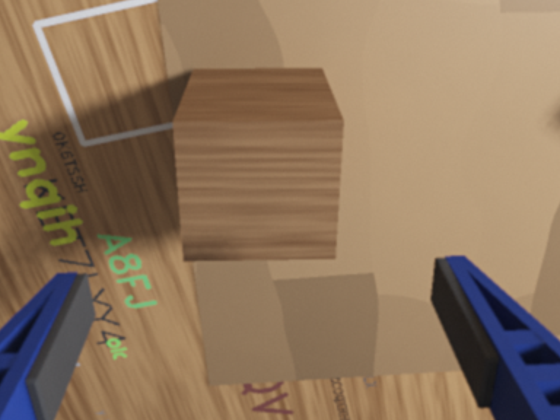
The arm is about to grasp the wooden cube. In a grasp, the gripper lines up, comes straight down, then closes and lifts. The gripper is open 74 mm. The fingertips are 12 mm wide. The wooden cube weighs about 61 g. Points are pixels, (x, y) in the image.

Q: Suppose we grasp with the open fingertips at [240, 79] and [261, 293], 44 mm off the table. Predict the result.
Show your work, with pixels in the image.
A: Way in: clear.
The fingers overlap it by 3 mm from their tips.
Width at the pads: 46 mm
Once gripped, the pads press on it head-on.
Weight: about 61 g
Center of mass: [258, 156], 3 mm horizontally from the middle of where it's gripped
The pads can hold that.
Answer: It's held firmly, and lifts cleanly.
